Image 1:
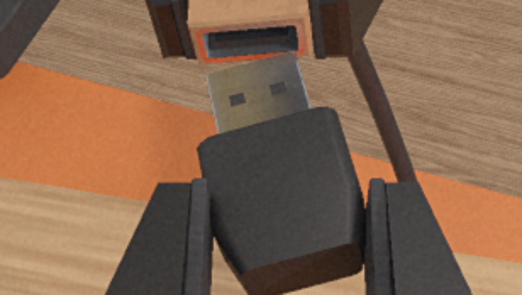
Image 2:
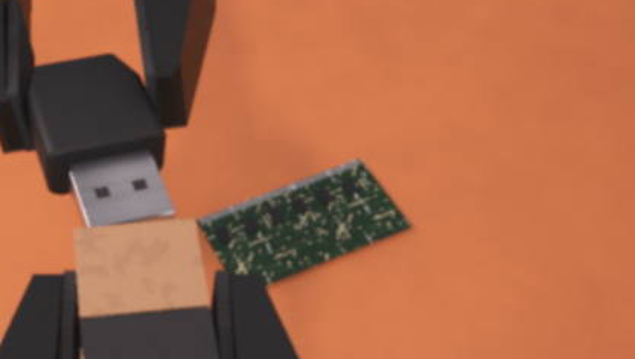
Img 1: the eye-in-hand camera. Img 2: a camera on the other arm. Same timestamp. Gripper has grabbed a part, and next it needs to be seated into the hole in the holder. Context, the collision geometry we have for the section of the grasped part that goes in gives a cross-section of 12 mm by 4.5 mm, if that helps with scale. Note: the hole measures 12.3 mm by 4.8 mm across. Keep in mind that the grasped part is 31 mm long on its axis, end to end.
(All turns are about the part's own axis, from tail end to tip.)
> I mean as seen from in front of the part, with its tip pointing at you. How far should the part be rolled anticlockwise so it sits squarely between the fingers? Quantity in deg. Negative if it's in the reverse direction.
10
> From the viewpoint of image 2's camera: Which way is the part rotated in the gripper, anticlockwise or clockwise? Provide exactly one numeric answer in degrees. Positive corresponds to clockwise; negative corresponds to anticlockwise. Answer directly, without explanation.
10
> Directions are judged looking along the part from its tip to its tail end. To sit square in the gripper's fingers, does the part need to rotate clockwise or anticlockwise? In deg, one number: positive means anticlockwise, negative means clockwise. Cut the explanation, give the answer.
10
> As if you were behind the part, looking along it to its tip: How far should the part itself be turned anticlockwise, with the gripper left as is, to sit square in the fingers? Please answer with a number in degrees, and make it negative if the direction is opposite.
-10
